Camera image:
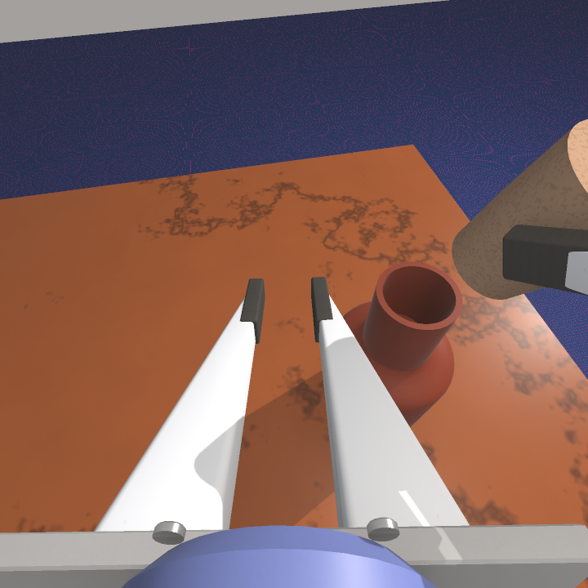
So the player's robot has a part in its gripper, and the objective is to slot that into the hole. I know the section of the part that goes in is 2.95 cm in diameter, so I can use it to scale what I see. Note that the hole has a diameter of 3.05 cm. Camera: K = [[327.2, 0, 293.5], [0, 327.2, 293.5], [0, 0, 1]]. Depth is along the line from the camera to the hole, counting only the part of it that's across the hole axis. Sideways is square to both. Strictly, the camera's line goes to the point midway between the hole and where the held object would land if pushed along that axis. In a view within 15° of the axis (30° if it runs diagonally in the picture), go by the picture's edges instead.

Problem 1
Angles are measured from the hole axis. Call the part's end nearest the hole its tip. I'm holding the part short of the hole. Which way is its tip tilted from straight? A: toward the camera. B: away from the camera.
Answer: B
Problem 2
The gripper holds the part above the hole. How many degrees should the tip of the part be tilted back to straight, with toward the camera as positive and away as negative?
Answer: +4°
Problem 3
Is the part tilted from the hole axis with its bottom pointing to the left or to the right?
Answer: Left
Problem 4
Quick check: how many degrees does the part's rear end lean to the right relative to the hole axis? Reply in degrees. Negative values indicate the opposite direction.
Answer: 19
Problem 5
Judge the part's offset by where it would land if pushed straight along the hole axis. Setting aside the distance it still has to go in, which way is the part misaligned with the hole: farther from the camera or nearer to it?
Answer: Nearer
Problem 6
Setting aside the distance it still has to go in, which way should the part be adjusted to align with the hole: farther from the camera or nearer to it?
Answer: Farther
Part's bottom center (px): [488, 261]
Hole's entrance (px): [418, 293]
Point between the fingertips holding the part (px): [544, 215]
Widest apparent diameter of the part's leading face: 84 px
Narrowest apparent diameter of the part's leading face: 59 px
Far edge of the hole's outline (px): [432, 270]
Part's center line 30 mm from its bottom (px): [583, 205]
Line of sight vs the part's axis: 49°
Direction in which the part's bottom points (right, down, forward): [-0.20, 0.35, 0.92]
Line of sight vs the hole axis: 40°
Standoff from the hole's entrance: 34.6 mm
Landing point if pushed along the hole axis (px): [449, 317]
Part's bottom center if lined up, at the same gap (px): [447, 234]
